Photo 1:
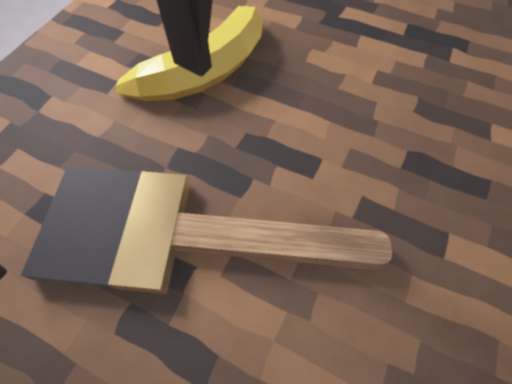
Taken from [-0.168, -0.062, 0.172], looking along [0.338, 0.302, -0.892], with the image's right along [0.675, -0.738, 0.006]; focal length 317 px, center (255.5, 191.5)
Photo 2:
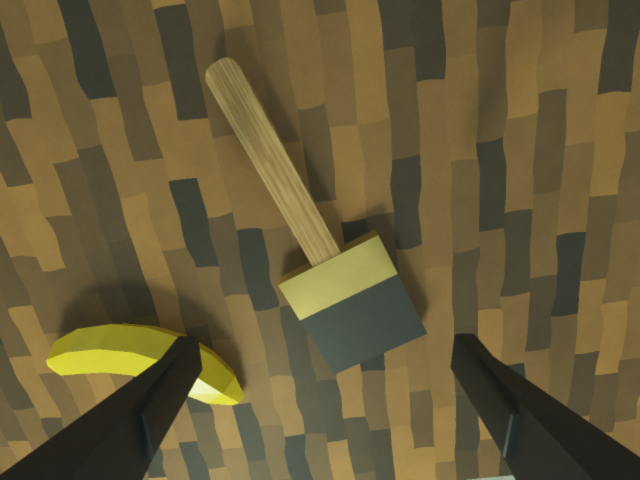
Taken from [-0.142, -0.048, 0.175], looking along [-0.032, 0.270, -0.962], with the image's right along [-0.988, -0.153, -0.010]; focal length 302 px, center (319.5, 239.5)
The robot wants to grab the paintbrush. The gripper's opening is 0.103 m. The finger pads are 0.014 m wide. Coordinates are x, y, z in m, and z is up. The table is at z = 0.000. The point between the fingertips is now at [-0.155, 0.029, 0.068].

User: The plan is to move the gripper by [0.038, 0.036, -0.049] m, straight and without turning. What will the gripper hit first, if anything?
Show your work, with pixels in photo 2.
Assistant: Path of the gripper's tip: [325, 352] to [251, 342]
Height above the table: 0.068 m to 0.019 m
After 0.063 m, a finger hits the banana at [157, 357].
Answer: The banana
